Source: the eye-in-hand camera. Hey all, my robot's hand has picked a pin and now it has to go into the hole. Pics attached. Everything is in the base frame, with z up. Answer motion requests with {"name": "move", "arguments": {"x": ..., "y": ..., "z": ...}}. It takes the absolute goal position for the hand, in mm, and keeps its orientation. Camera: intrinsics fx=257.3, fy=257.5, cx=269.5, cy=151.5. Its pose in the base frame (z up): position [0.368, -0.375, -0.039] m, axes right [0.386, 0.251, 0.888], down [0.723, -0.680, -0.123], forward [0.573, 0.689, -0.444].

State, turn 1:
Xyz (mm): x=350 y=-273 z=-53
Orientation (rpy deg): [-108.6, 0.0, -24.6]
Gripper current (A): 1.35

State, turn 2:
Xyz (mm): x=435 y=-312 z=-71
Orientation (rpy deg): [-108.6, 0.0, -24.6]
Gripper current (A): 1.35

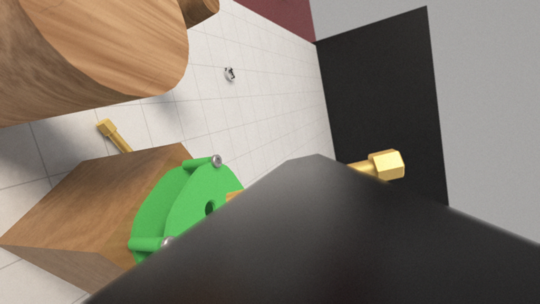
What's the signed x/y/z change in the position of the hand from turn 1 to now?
x=85 y=-39 z=-18

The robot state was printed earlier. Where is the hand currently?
x=435 y=-312 z=-71

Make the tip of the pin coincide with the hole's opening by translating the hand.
{"name": "move", "arguments": {"x": 443, "y": -309, "z": -86}}
